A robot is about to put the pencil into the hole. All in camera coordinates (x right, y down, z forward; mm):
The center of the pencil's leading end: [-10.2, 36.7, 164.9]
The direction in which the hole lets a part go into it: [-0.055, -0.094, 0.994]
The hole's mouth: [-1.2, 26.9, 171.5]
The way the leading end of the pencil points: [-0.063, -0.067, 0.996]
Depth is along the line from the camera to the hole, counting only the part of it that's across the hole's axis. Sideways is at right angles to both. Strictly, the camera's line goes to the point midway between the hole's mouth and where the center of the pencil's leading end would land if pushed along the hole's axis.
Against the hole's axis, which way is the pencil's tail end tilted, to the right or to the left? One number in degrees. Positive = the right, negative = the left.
0.6
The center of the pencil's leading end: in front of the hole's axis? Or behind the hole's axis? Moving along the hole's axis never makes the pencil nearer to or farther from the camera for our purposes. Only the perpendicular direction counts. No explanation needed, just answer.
Behind
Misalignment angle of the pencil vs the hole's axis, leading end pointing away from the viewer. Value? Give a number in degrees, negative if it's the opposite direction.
1.5
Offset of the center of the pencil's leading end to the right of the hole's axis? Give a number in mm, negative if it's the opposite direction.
-10
